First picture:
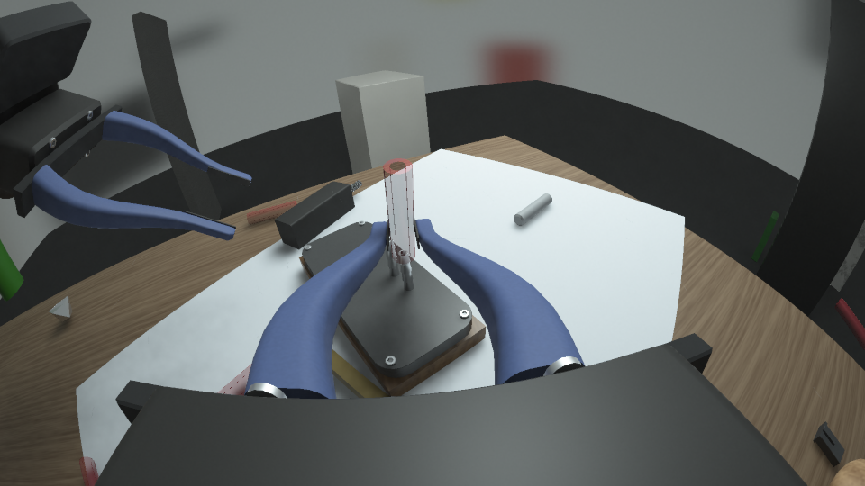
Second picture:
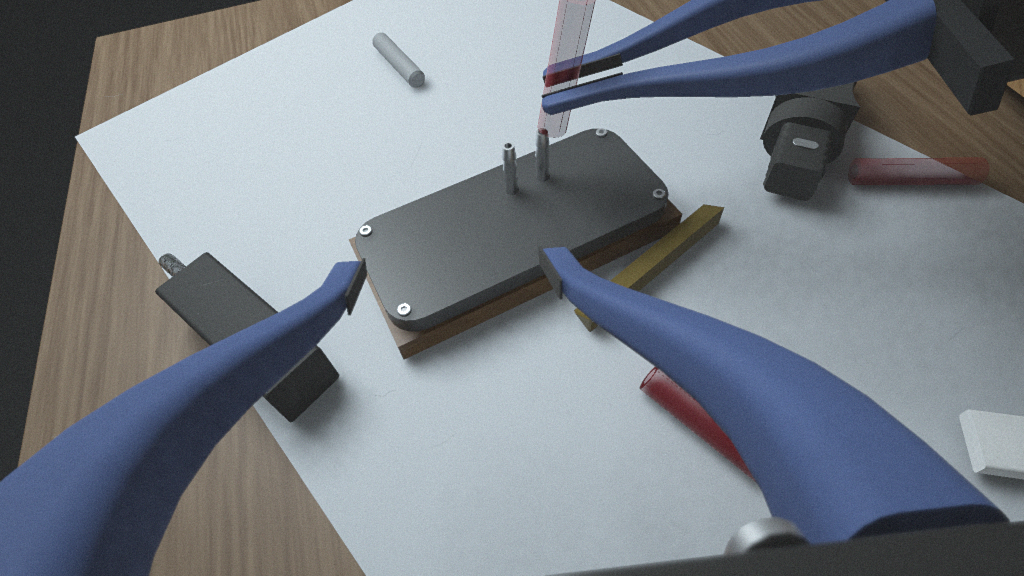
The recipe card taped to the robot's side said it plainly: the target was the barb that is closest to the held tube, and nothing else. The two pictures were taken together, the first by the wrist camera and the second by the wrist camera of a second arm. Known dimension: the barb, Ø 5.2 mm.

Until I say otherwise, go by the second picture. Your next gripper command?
Swing the held tube's top 10 deg left and 4 deg towards the camera, pivoting on its leading end. Move the held tube 3 mm left. Then push it straight on.
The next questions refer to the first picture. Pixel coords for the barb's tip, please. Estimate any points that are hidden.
[403, 252]
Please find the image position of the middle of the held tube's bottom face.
[403, 255]
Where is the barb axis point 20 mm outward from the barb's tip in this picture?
[396, 214]
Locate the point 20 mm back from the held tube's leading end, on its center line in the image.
[401, 221]
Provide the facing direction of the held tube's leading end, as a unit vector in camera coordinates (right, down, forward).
[-0.01, 0.71, 0.71]
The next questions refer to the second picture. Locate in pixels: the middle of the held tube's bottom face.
[551, 129]
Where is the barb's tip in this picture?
[541, 131]
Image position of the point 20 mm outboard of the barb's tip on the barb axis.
[540, 82]
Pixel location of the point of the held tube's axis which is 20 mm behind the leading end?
[562, 76]
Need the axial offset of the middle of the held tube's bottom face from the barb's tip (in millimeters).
1
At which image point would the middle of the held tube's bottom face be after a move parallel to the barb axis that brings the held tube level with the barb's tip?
[551, 131]
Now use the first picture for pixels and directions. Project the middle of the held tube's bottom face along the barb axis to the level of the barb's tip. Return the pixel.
[404, 257]
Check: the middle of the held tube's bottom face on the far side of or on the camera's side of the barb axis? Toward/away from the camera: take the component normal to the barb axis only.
Camera's side
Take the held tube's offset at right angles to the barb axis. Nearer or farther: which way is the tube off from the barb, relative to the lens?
Nearer
